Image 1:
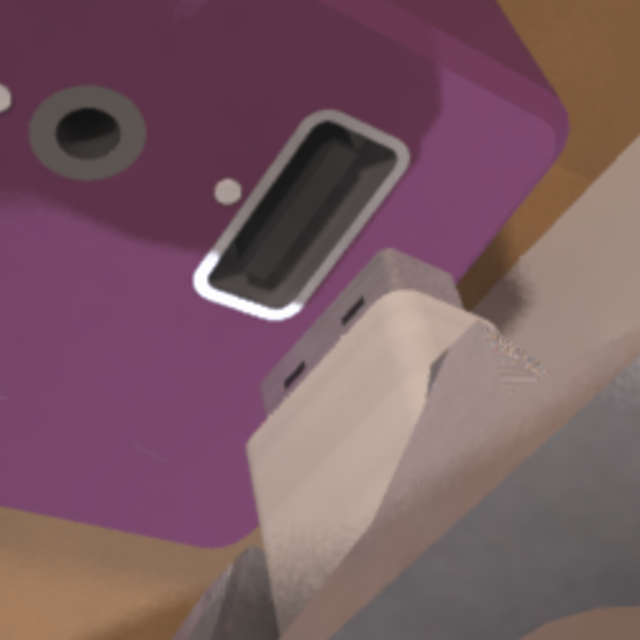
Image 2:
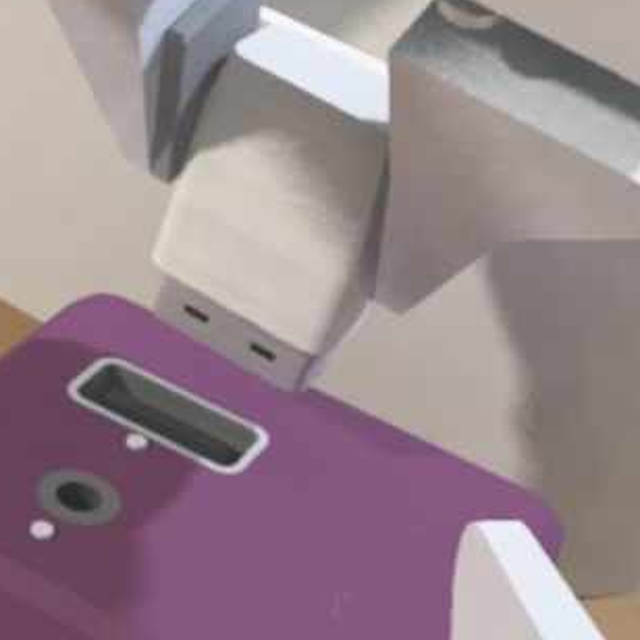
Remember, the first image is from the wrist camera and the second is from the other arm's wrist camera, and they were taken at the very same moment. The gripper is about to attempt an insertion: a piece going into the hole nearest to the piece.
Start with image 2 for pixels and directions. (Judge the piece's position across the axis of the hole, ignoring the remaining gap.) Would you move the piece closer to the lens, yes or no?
Yes
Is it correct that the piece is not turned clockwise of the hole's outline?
No
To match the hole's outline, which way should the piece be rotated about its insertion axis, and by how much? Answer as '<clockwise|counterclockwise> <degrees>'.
counterclockwise 1.6
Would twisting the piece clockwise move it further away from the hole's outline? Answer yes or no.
Yes
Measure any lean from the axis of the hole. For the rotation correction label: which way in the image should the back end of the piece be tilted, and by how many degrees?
Left, 4.2°
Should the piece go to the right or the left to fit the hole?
It should go to the left.
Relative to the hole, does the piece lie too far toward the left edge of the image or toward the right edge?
It lies too far toward the right edge.
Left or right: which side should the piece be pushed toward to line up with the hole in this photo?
left
